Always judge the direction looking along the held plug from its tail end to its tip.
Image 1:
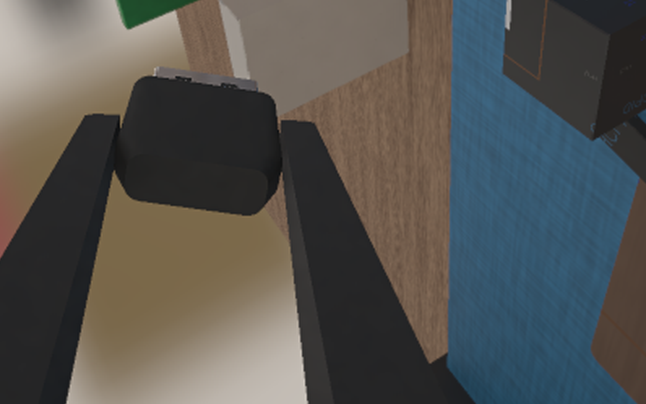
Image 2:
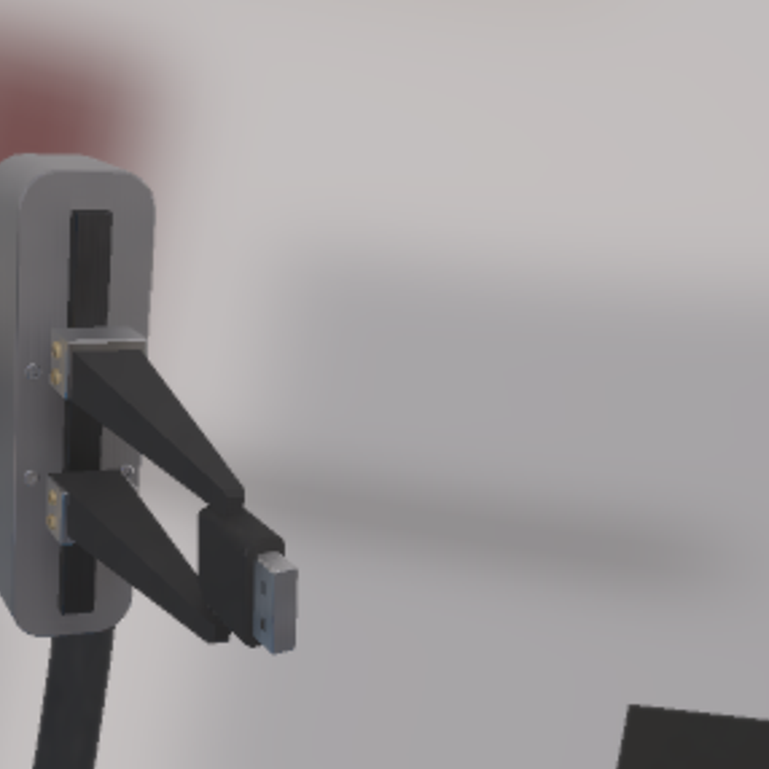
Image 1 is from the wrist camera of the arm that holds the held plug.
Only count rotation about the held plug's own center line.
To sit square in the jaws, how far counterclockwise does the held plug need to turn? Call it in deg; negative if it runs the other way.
+6
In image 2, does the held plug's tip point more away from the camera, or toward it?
toward
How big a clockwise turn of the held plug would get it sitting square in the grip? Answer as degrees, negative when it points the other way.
-6
